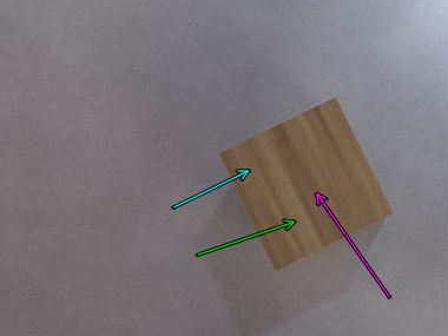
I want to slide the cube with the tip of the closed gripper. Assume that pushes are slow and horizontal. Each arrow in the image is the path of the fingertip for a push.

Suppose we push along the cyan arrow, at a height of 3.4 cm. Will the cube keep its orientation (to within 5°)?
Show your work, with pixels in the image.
The push goes from (173, 207) to (248, 171).
In the image, it goes mostly right.
The center of mass is at (311, 187).
The push's line passes above the center of mass.
Pushing right, above the center of mass, turns it clockwise.
Answer: No
